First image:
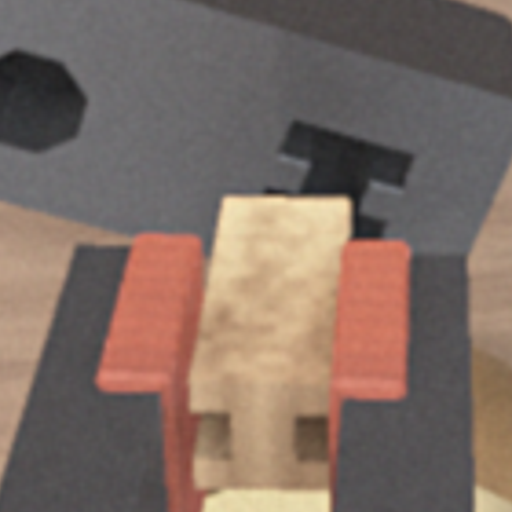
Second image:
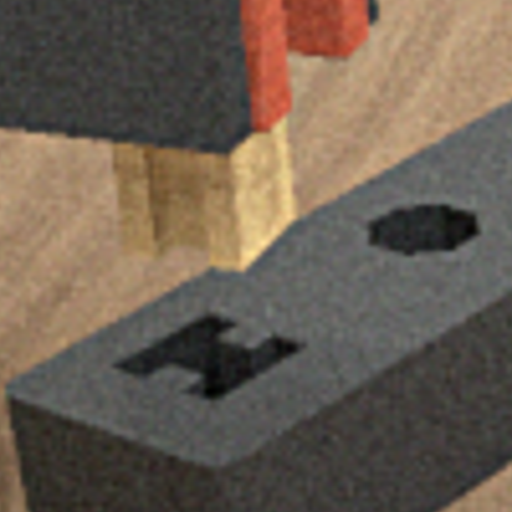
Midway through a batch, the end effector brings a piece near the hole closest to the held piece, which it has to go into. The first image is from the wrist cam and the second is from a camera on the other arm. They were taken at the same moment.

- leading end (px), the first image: [287, 249]
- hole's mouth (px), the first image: [334, 190]
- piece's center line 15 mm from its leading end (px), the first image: [275, 341]
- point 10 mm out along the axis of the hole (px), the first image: [331, 244]
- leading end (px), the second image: [211, 237]
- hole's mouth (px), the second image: [209, 354]
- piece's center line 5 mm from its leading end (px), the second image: [205, 188]
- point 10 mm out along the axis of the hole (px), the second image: [195, 261]
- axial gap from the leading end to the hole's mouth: 10.5 mm
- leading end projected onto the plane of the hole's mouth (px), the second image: [224, 333]
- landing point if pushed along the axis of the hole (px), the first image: [292, 192]
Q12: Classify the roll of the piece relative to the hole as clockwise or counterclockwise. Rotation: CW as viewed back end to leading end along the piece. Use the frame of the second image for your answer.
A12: counterclockwise
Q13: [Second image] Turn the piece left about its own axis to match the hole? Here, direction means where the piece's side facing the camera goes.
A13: yes
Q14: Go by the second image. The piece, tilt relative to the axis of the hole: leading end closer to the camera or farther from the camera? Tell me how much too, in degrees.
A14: 1 degree closer
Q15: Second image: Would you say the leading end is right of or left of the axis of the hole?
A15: right
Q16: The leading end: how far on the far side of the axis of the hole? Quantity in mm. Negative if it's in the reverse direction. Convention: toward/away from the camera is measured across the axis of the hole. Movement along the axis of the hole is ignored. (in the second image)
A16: 4.1
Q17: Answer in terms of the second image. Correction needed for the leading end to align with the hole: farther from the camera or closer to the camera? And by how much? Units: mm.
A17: 4.1 mm closer
